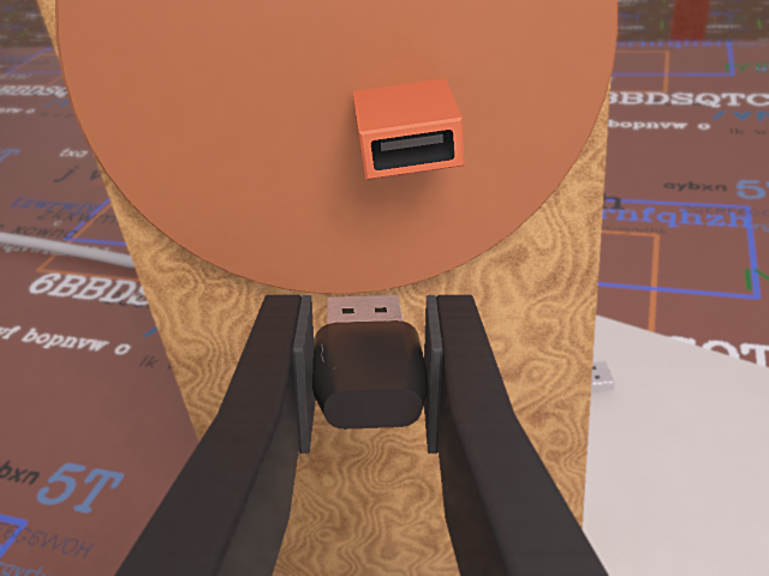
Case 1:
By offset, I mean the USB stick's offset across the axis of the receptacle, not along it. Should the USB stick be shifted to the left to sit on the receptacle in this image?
No
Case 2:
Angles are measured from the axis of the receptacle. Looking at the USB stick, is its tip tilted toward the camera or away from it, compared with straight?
away
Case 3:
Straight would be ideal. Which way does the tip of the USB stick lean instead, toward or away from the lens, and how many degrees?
Away from the lens, 11°
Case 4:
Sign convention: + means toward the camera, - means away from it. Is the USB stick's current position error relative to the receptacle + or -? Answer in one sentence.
The error is -.
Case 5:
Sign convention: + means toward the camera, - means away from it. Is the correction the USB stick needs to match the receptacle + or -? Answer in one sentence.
The correction is +.
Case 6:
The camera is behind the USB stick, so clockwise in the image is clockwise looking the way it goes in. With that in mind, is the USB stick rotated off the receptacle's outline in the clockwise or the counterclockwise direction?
It's rotated off in the clockwise direction.
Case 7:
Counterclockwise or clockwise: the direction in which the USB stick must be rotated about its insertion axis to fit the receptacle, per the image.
counterclockwise
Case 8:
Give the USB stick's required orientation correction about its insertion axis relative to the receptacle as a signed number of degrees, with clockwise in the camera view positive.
-7°
